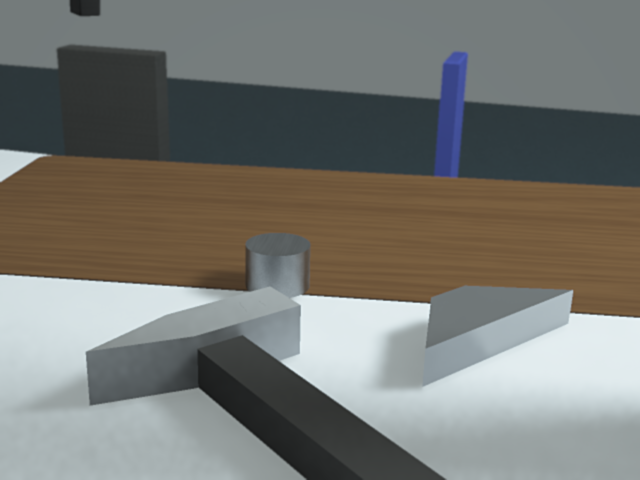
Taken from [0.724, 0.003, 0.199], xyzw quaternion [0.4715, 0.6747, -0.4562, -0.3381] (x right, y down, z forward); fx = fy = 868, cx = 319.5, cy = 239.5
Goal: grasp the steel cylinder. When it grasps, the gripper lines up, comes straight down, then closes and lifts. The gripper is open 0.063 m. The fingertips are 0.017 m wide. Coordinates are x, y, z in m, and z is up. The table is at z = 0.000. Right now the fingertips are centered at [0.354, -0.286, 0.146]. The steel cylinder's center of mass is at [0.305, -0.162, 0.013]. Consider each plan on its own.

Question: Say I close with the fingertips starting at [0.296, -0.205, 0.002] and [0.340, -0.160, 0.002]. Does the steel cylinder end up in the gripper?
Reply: No

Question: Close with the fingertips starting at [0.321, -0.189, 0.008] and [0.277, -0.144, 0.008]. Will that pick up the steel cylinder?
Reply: Yes

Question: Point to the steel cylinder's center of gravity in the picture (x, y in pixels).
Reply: [277, 265]

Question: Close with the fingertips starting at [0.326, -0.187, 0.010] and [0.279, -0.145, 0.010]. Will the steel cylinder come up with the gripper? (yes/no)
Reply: yes

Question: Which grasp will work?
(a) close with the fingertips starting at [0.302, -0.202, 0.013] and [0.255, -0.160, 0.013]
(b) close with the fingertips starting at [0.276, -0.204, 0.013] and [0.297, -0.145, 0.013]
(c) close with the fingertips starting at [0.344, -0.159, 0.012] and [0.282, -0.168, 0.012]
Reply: (c)

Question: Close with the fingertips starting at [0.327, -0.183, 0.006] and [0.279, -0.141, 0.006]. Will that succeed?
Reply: Yes.

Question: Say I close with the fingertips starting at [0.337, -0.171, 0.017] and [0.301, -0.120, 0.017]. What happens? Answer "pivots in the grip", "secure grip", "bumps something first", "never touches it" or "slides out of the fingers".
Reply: slides out of the fingers

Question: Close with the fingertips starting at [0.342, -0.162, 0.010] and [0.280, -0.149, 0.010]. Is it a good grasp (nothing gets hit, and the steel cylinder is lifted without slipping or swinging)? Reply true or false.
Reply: true
